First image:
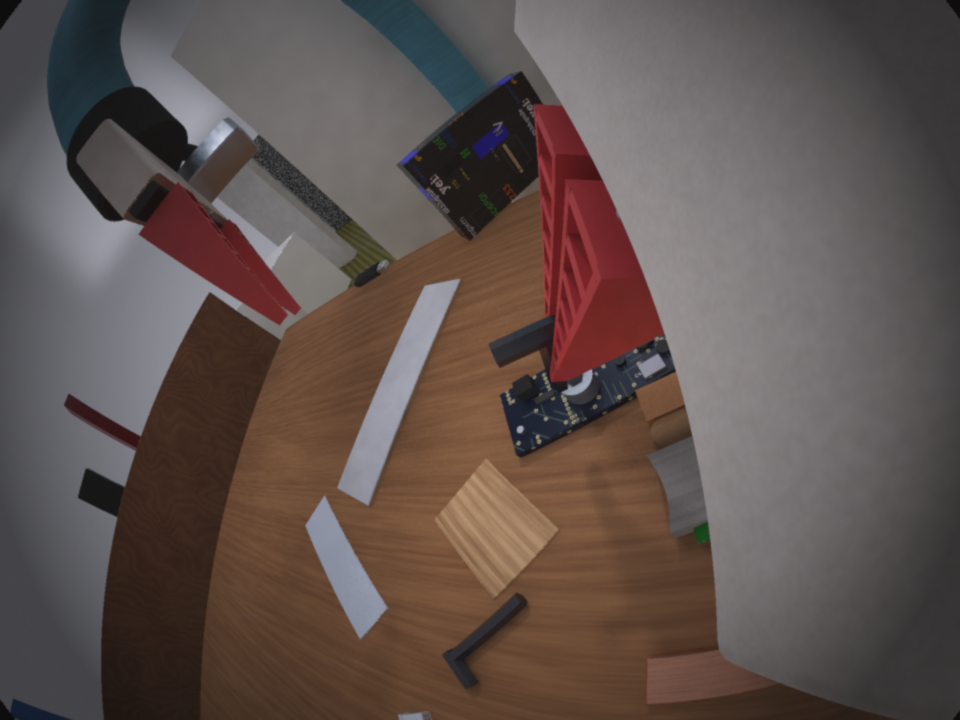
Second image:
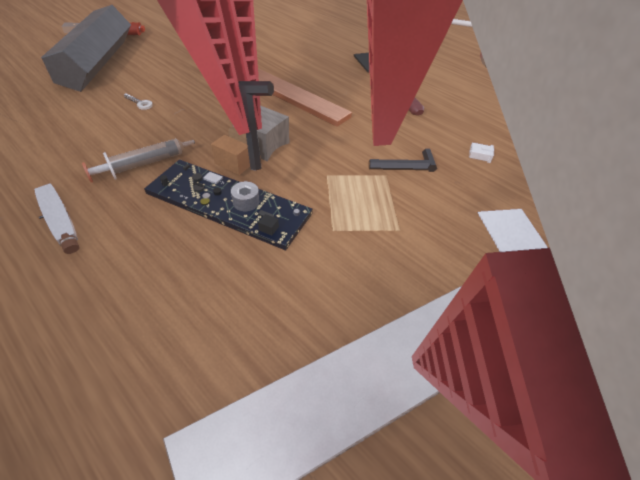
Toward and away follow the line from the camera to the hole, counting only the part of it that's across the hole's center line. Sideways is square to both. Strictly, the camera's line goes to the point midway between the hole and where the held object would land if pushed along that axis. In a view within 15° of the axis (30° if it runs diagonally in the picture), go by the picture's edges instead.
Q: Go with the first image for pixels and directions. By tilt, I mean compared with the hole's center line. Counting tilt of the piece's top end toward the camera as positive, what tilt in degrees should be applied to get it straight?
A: -19°
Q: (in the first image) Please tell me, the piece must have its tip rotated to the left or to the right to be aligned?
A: To the right.
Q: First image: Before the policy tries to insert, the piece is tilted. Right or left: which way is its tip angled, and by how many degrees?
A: Left, 9 degrees
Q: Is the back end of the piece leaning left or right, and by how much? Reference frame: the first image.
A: Right, 9°
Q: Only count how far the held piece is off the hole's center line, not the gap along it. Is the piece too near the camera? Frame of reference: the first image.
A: Yes
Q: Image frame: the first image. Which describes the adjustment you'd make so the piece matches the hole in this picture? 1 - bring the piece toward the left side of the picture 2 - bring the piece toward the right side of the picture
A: 2
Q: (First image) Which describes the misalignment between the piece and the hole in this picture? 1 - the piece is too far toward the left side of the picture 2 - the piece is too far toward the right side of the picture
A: 1
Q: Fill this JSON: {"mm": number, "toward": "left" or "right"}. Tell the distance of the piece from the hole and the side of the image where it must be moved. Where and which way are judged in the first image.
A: {"mm": 6.4, "toward": "right"}
